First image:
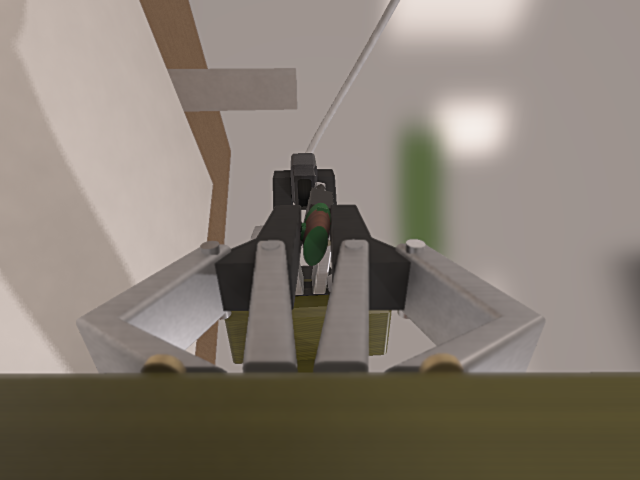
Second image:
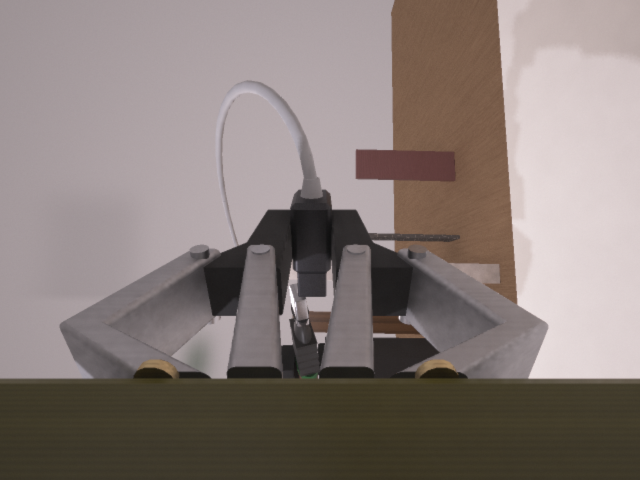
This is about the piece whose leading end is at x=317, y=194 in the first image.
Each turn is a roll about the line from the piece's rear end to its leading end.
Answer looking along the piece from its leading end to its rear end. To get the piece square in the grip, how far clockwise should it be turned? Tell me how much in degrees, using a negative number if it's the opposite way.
14.2
